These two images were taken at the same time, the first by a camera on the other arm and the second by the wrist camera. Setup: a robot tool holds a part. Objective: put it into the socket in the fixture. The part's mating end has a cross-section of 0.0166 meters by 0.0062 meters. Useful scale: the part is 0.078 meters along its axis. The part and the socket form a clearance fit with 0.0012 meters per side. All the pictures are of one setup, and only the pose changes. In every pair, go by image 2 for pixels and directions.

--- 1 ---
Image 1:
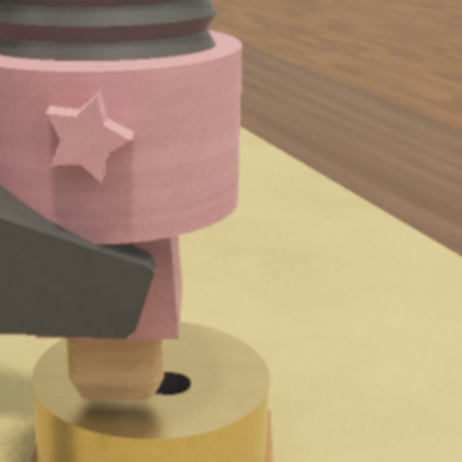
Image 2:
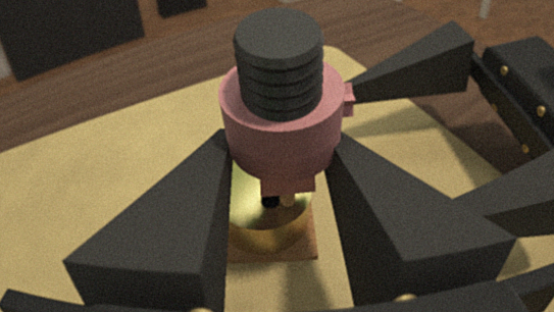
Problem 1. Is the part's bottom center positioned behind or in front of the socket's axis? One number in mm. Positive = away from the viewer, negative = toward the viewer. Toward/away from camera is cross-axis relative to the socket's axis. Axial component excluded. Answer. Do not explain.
-3.0
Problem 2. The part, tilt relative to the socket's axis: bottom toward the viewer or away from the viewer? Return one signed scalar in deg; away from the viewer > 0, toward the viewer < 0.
2
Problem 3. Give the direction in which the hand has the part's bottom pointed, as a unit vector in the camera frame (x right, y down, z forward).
[0.08, 0.77, 0.64]

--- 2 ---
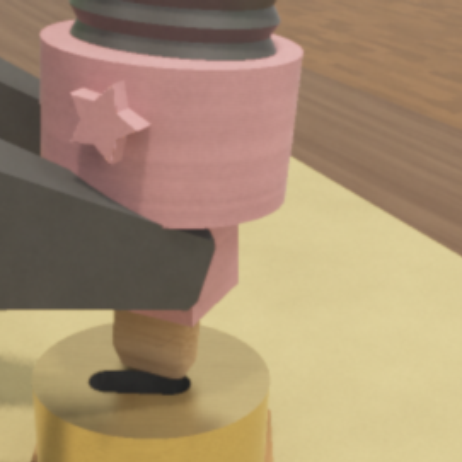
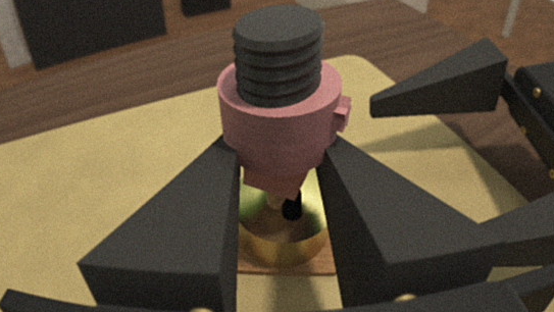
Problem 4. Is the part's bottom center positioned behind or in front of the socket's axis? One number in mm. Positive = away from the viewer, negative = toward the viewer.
1.9
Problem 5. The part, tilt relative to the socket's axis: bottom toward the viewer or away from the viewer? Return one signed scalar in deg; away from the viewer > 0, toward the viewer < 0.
-3
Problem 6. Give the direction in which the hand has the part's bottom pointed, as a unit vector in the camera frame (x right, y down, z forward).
[0.03, 0.83, 0.56]

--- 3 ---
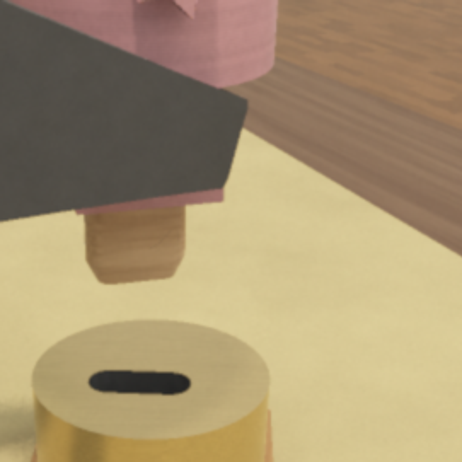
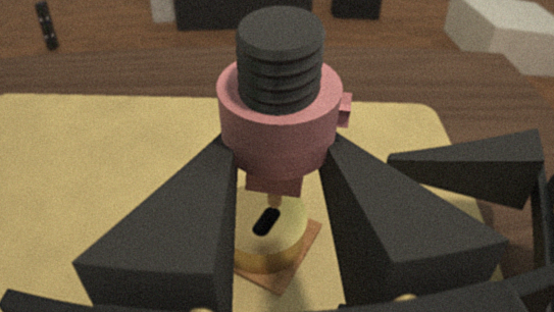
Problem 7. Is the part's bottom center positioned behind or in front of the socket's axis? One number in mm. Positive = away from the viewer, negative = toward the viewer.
-2.5
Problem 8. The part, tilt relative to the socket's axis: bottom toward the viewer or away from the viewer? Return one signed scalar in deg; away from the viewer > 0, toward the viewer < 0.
0
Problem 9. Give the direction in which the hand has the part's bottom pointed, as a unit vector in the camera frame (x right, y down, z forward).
[0.01, 0.80, 0.60]

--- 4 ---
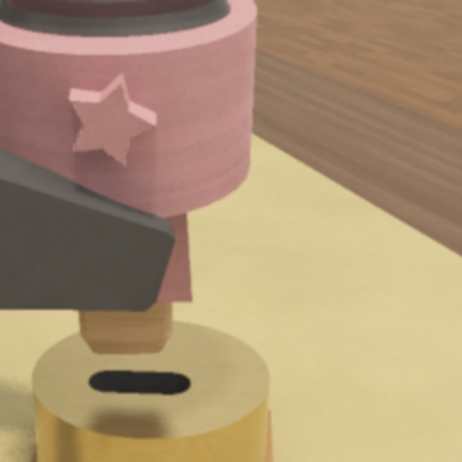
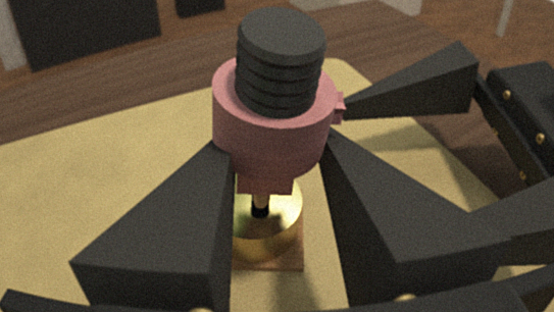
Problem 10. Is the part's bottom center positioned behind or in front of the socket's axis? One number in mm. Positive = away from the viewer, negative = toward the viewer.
-2.2
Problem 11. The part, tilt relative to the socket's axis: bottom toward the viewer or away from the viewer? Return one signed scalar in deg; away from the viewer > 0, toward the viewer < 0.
1
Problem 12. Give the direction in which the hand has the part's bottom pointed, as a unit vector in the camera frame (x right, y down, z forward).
[-0.09, 0.78, 0.62]

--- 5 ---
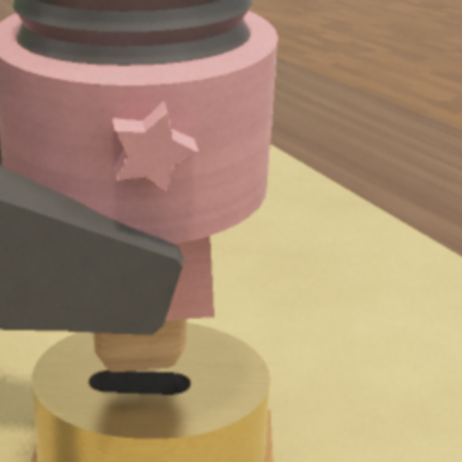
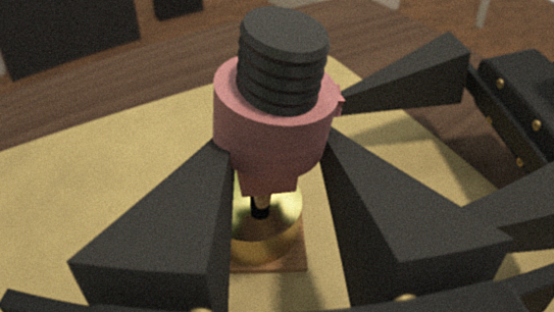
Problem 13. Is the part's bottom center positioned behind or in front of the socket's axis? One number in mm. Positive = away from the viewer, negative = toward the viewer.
0.2
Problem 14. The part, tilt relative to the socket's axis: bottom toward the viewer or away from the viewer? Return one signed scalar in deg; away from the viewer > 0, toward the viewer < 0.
0
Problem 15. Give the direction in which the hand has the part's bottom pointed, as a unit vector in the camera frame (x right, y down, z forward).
[-0.11, 0.79, 0.60]
